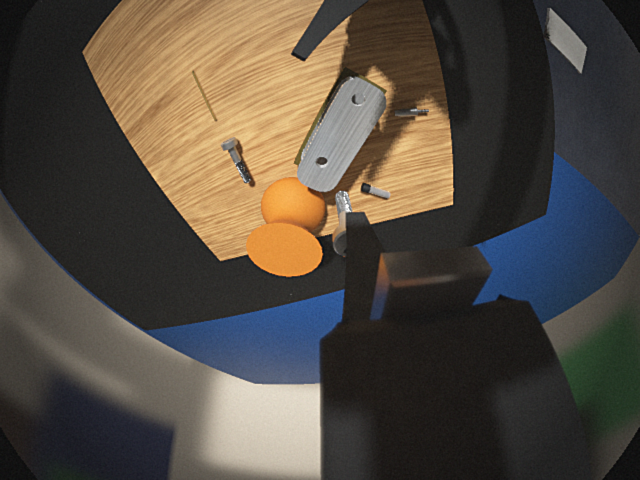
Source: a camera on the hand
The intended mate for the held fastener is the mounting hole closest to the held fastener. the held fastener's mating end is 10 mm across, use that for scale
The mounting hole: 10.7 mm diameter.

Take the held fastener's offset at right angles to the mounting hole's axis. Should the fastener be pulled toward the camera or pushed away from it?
pulled
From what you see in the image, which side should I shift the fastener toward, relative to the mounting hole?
The left
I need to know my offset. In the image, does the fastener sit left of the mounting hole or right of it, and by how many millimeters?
Right of it, 16 mm
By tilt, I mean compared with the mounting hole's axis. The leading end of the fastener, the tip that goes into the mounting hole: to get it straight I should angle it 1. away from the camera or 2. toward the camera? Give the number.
2
